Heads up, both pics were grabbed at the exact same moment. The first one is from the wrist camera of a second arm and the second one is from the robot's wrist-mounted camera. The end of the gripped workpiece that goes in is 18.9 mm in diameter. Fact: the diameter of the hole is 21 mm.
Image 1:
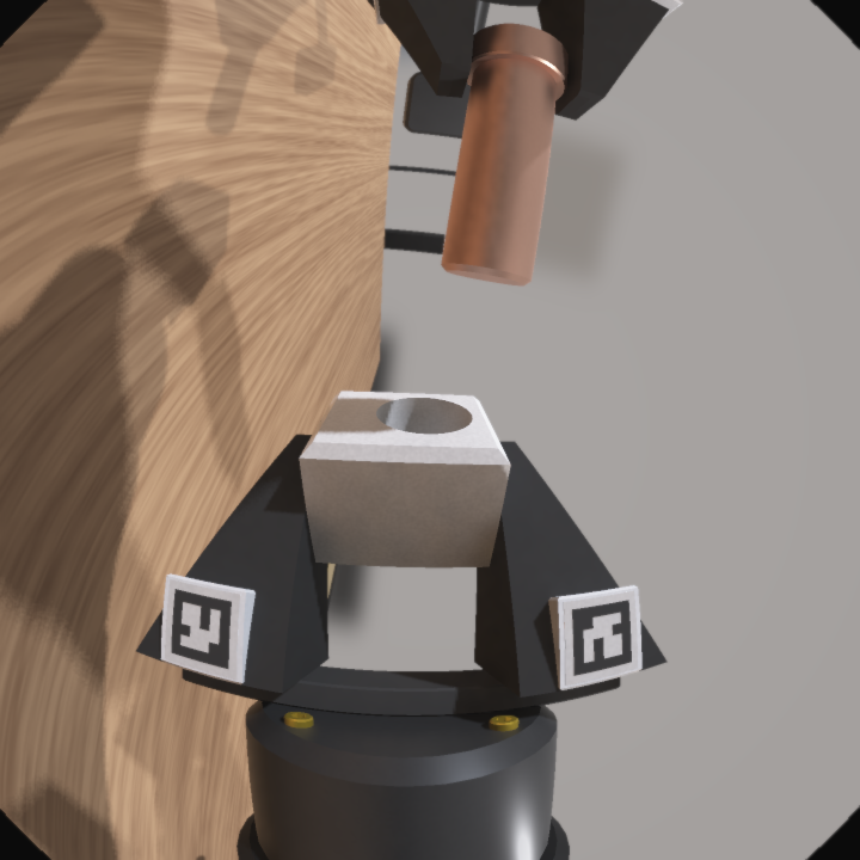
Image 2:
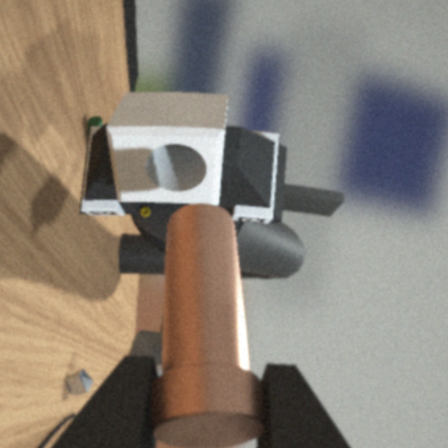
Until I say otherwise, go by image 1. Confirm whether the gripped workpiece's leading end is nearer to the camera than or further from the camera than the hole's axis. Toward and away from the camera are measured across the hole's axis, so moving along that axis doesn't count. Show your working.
Image 1: leading end at (485, 277), hole at (424, 413)
Image 2: leading end at (200, 226), hole at (176, 168)
Let g be the gap along the axis, d the offset away from image 1's camera, and s the offset to the right in image 1
s ≈ 10.6 mm
In image 1 it looks 28.7 mm out along the axis: 0.93 g + 0.37 d - 0.03 s = 28.7
In image 2 it looks 14.6 mm out along the axis: 0.61 g - 0.79 d - 0.05 s = 14.6
Solving: g = 29.7 mm, d = 3.8 mm
Final answer: further
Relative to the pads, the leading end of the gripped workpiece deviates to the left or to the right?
left
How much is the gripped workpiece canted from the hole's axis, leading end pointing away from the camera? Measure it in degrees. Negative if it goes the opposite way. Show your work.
If it were straight, the gripped workpiece would be seen about 91° from end-on
It's seen about 95° from end-on
Its back end leans 95 - 91 = 4° further from the camera, so its leading end points nearer to the camera
Final answer: -4
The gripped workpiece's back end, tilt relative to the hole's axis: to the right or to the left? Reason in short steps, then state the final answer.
Leading end at (485, 277)
50 mm back along its center line: (514, 81)
If it were straight, that would be at (496, 70)
The difference has a component of 20.1 px to the right
At about 4.57 px/mm, that's 20.1 / 4.57 = 4.4 mm
Its back end leans asin(4.4 / 50) = 5° that way, so its leading end points to the left
Final answer: right
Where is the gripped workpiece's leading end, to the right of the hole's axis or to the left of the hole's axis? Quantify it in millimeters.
right, 10.6 mm
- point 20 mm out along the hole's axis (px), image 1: (430, 321)
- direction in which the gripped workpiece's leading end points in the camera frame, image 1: [-0.15, 0.92, 0.35]
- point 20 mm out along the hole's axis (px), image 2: (167, 207)
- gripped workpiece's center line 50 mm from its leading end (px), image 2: (206, 389)
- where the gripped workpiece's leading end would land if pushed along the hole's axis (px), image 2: (208, 165)
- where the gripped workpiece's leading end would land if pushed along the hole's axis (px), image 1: (472, 411)
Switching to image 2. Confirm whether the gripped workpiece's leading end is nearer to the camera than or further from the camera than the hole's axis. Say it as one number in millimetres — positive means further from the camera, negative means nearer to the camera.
-3.7
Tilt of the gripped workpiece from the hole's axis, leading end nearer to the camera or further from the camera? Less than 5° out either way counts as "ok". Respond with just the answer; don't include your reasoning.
ok
